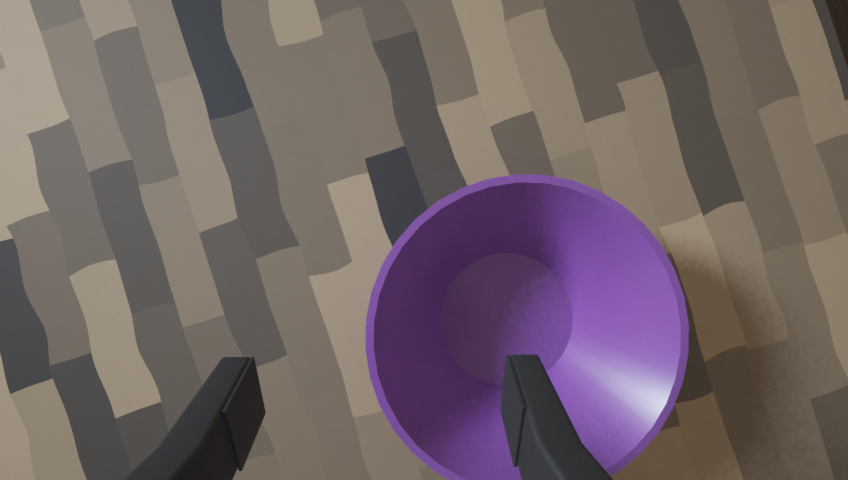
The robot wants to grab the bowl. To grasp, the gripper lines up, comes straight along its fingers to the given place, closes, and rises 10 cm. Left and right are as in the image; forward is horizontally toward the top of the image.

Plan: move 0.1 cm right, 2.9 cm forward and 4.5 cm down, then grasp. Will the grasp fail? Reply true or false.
true

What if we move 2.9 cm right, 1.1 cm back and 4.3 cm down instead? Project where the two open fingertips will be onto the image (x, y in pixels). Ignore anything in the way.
(374, 376) and (552, 374)

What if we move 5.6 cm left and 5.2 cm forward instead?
(65, 208) and (311, 208)

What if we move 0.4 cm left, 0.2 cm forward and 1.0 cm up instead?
(233, 390) and (496, 387)
